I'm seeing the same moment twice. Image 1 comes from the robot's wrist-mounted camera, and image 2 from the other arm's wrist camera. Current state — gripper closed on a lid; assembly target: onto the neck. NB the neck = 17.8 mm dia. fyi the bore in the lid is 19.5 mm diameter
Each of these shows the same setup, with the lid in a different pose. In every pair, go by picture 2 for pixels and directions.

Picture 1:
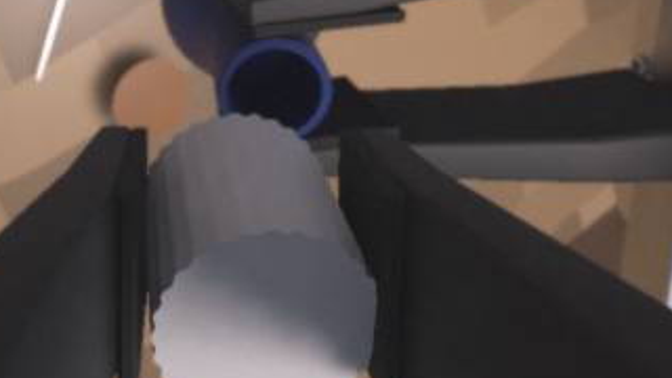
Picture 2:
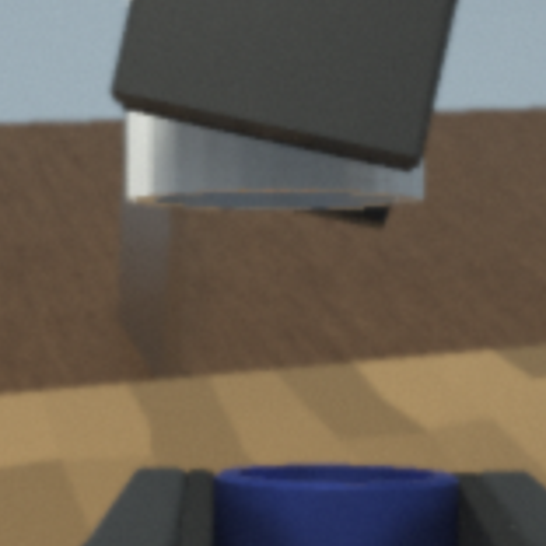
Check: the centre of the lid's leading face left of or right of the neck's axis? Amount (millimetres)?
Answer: left, 4.7 mm
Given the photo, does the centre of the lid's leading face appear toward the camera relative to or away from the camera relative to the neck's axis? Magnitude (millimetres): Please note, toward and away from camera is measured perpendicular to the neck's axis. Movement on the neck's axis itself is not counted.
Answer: away, 8.1 mm
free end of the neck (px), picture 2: (335, 473)
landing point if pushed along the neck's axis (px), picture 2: (273, 464)

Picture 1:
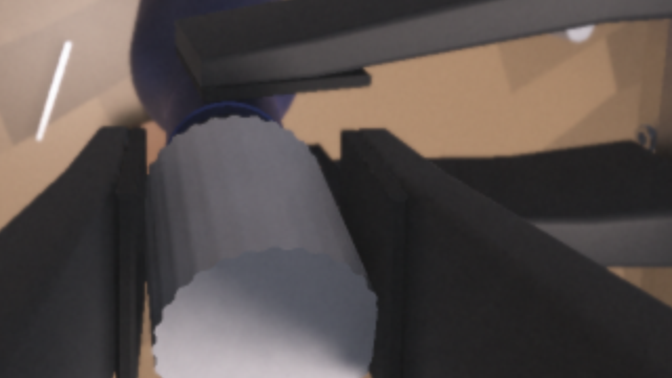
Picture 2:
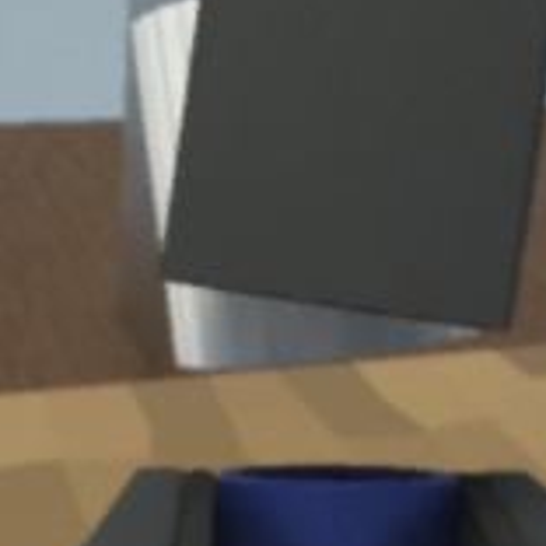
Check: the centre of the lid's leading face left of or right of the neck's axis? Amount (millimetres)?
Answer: 0.0 mm
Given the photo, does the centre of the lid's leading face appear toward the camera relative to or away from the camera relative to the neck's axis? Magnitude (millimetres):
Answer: 0.0 mm
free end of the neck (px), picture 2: (335, 473)
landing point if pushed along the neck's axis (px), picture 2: (335, 473)
